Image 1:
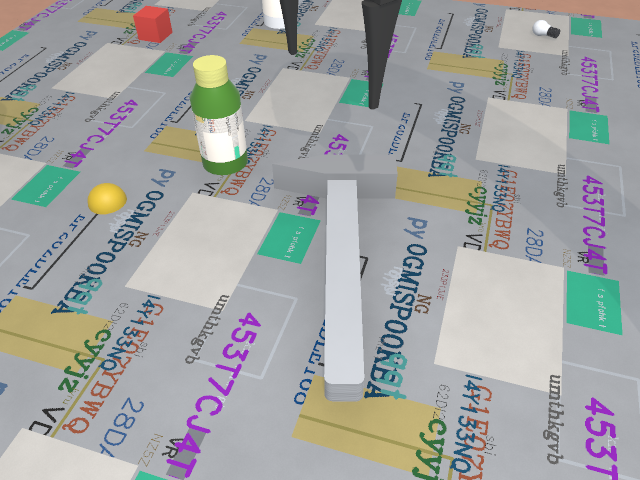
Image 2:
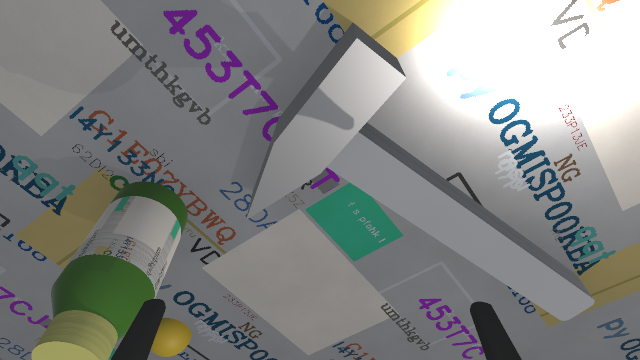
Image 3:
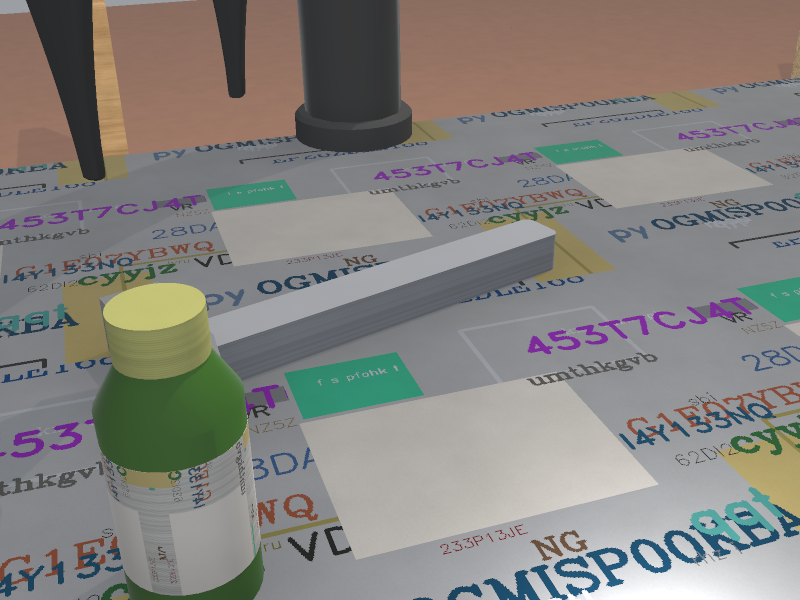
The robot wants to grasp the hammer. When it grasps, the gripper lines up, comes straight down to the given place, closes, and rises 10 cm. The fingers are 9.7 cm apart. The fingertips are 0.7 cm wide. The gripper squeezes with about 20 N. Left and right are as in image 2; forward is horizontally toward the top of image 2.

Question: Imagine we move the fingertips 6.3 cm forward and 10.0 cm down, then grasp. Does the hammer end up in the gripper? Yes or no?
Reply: No
